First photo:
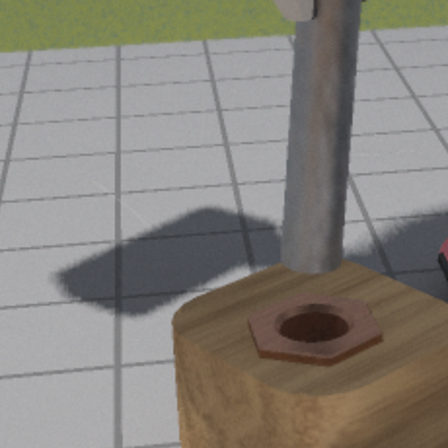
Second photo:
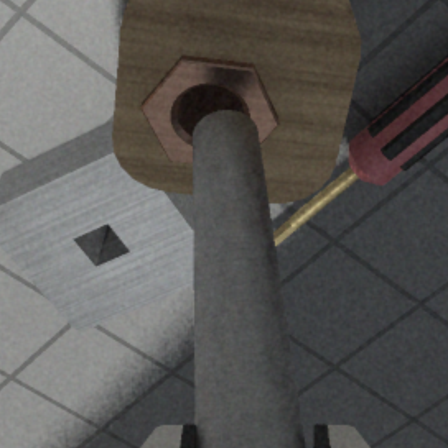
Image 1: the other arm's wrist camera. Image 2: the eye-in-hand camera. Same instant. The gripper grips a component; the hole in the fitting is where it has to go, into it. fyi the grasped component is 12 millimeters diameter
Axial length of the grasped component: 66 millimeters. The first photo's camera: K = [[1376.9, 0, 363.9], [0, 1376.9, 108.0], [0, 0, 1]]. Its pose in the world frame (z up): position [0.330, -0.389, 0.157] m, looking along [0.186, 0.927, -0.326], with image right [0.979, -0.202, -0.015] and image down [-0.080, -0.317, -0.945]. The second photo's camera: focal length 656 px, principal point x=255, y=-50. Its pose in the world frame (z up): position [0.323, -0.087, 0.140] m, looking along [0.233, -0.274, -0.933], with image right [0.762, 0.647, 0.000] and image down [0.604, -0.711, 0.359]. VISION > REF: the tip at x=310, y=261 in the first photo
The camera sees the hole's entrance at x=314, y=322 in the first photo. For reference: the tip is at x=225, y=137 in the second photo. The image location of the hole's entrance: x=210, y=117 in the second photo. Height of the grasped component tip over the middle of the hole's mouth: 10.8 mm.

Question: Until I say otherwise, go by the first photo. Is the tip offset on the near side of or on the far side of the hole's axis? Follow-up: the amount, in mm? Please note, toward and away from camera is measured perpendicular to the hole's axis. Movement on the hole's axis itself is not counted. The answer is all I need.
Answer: 5.0 mm to the far side

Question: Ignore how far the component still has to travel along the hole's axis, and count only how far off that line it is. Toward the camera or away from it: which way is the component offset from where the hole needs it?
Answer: Away

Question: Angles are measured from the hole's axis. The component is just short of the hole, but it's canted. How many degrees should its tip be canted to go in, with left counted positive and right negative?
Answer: -5°

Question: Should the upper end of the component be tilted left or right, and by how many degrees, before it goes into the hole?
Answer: Left, 5 degrees

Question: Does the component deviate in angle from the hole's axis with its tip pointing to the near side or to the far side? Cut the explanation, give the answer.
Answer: near side

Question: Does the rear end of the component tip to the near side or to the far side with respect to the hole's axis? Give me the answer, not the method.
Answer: far side
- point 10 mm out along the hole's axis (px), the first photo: x=312, y=276
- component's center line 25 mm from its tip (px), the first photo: x=319, y=139
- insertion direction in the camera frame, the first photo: [0.02, 0.95, 0.33]
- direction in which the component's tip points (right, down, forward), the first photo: [-0.08, 0.96, 0.28]
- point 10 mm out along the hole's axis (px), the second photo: x=206, y=149
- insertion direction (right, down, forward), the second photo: [0.00, -0.36, 0.93]
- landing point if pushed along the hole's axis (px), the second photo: x=228, y=102
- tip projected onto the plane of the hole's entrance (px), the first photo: x=312, y=310

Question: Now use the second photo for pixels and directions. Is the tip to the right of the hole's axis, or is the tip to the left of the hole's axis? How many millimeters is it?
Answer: 3.2 mm right
